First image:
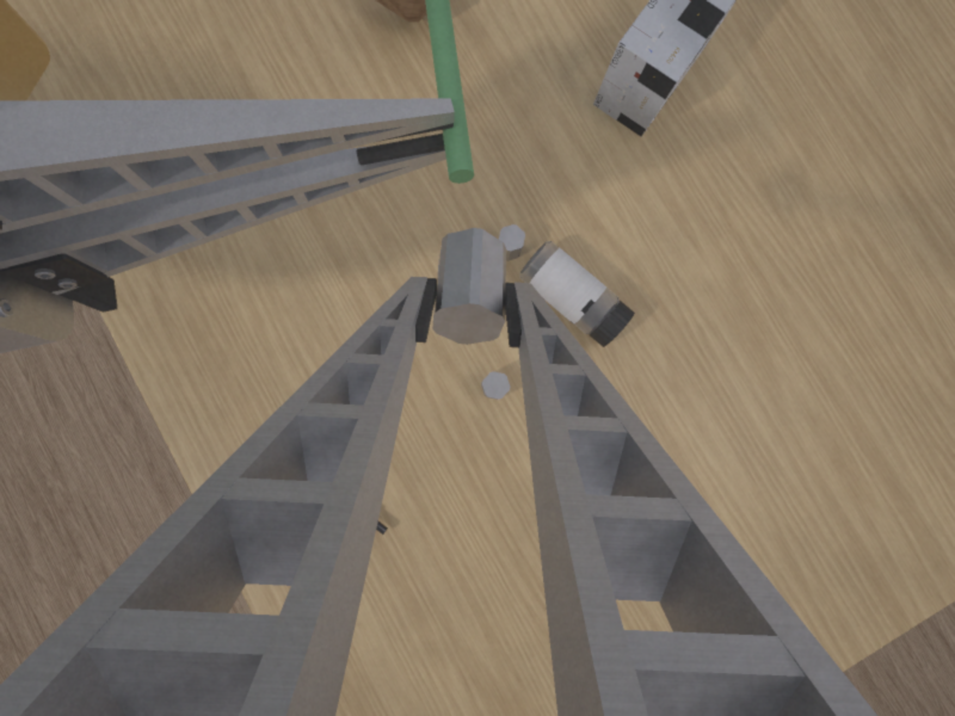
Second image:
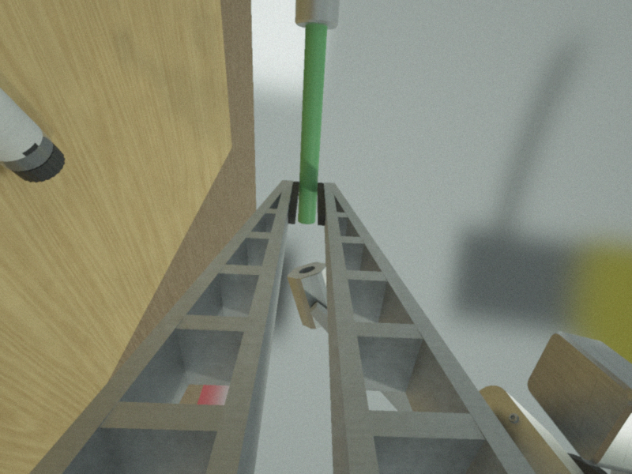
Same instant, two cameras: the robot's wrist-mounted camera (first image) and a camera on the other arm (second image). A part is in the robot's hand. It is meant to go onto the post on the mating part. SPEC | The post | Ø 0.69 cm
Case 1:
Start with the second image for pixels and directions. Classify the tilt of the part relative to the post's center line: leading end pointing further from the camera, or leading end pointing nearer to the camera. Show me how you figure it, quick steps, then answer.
Leading end at (307, 269)
10 mm back along its center line: (313, 291)
If it were straight, that would be at (305, 290)
The difference has a component of 2.3 px nearer to the camera
At about 1.31 px/mm, that's 2.3 / 1.31 = 1.8 mm
Its tail end leans asin(1.8 / 10) = 10° that way, so its leading end points further from the camera
Final answer: Further
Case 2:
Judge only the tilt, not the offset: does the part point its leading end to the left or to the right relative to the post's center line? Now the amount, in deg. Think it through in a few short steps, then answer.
Leading end at (307, 269)
10 mm back along its center line: (313, 291)
If it were straight, that would be at (305, 290)
The difference has a component of 7.6 px to the right
At about 2.34 px/mm, that's 7.6 / 2.34 = 3.2 mm
Its tail end leans asin(3.2 / 10) = 19° that way, so its leading end points to the left
Final answer: Left, 19 degrees
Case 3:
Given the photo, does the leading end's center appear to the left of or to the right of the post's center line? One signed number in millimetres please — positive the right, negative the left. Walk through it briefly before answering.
Leading end at (307, 269), post at (306, 221)
Gap along the axis ≈ 21.8 mm
Pushed straight on, it lands at (309, 221)
Its miss has a component of 3.1 px to the right
Scale that way ≈ 2.57 px/mm
Offset = 3.1 / 2.57 = 1.2 mm
Final answer: 1.2
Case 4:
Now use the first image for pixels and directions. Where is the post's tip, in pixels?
(461, 176)
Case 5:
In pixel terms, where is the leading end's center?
(472, 251)
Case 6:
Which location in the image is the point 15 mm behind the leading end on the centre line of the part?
(469, 298)
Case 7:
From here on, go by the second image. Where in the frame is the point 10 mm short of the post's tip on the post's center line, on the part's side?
(305, 244)
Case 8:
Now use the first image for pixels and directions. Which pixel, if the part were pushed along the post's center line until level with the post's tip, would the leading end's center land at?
(461, 174)
